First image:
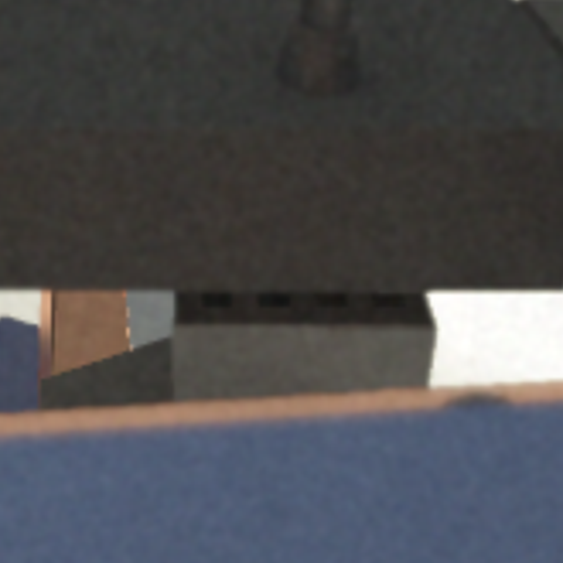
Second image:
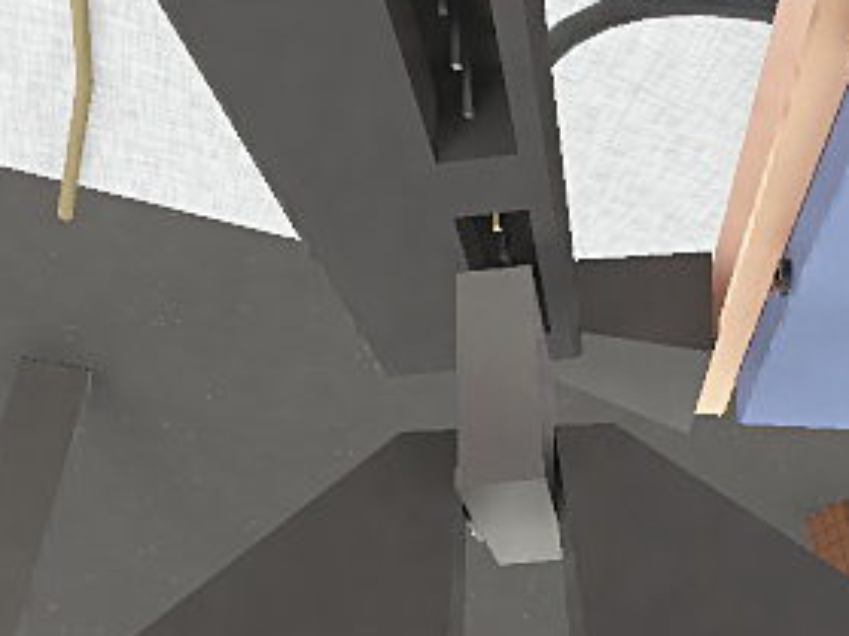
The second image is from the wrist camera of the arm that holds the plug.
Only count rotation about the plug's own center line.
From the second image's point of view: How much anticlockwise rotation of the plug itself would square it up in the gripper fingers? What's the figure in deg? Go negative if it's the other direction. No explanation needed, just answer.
-7.3
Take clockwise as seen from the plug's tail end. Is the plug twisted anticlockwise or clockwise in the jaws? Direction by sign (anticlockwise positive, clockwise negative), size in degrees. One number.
7.3
